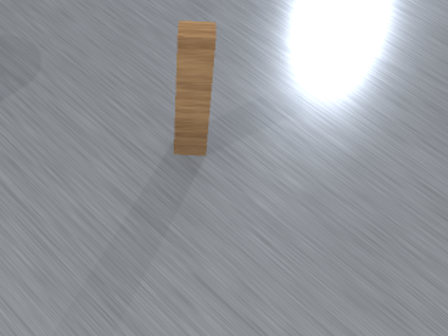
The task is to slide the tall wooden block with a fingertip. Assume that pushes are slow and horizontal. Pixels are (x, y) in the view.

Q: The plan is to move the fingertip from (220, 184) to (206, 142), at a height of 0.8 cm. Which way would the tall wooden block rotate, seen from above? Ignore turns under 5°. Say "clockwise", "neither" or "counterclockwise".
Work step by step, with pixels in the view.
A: In the view, it goes mostly up.
The center of mass is at (193, 93). Projected to the push's height, it's at (190, 137).
The push's line passes right of the center of mass.
Pushing up, right of the center of mass, turns it counterclockwise.
Answer: counterclockwise
